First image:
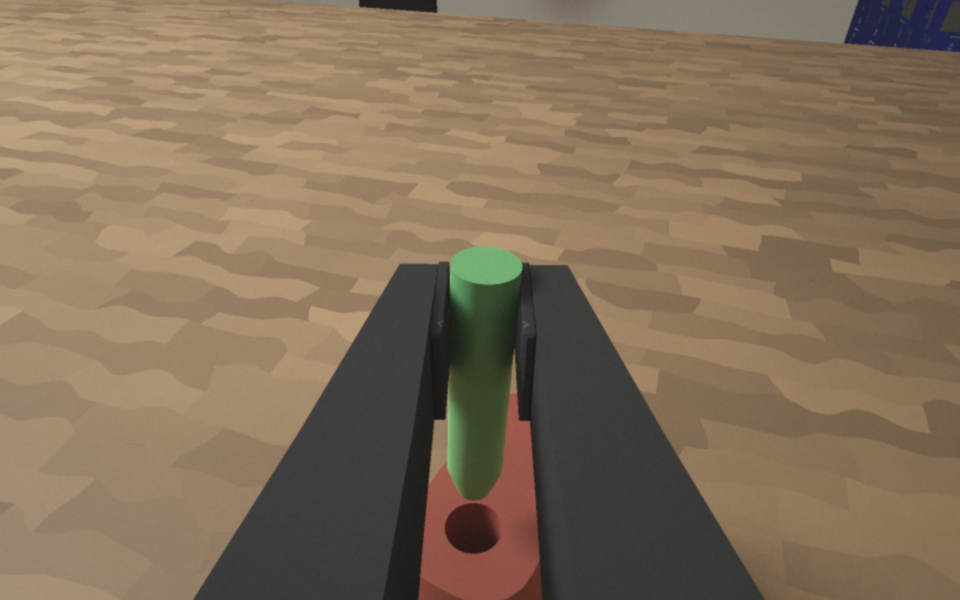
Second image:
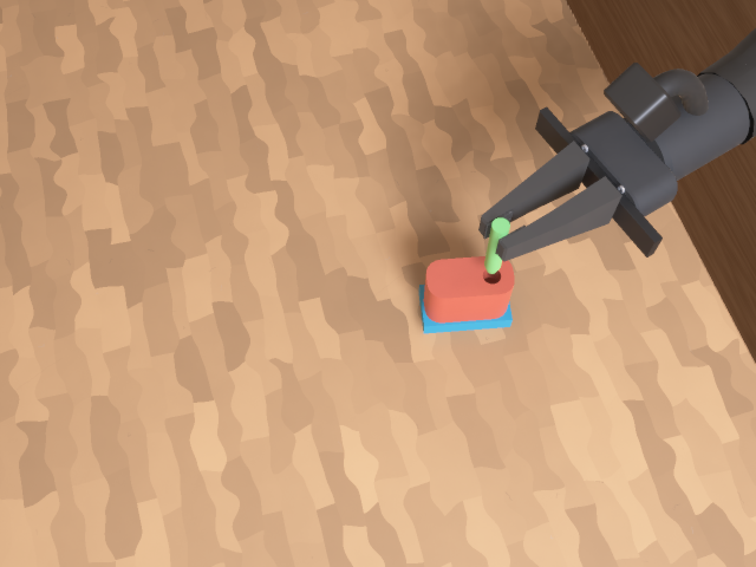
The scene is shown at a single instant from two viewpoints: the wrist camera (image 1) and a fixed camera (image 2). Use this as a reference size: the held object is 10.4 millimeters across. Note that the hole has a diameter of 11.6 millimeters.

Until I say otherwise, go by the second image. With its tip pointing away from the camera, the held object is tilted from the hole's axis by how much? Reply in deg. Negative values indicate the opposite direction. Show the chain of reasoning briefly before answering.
If it were straight, the held object would be seen about 29° from end-on
It's seen about 30° from end-on
Its rear end leans 30 - 29 = 1° away from the camera, so its tip points toward the camera
Answer: -1
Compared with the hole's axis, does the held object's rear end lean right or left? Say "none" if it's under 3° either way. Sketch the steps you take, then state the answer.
Tip at (491, 269)
50 mm back along its center line: (500, 225)
If it were straight, that would be at (501, 227)
The difference has a component of 1.0 px left
At about 1.77 px/mm, that's 1.0 / 1.77 = 0.6 mm
Its rear end leans asin(0.6 / 50) = 1° that way, so its tip points right
Answer: none
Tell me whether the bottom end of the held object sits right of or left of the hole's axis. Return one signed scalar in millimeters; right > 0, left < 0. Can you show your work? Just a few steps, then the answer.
Tip at (491, 269), hole at (491, 275)
Gap along the axis ≈ 10.7 mm
Pushed straight in, it lands at (489, 277)
Its miss has a component of 1.8 px left
Scale that way ≈ 1.6 px/mm
Offset = 1.8 / 1.6 = 1.1 mm
Answer: -1.1
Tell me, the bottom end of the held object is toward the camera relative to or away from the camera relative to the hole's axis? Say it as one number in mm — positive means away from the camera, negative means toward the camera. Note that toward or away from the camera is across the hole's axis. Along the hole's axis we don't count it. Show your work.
The second image: tip at (491, 269), hole at (491, 275)
The first image: tip at (474, 486), hole at (473, 527)
Let g be the gap along the axis, d the offset away from the second image's camera, and s the offset to the right in the second image
s ≈ -1.1 mm
In the second image it looks 4.0 mm out along the axis: 0.48 g + 0.88 d = 4.0
In the first image it looks 7.5 mm out along the axis: 0.56 g - 0.61 d - 0.56 s = 7.5
Solving: g = 10.8 mm, d = -1.4 mm
Answer: -1.4
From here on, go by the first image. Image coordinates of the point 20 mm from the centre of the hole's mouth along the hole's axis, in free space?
(475, 461)
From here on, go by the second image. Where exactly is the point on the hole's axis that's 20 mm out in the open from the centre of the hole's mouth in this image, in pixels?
(495, 260)
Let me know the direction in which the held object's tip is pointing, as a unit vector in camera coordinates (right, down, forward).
[0.01, 0.48, 0.88]
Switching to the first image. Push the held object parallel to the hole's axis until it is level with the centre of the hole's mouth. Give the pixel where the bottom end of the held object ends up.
(473, 519)
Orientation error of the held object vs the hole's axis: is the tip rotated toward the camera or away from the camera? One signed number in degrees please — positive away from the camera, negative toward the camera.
0
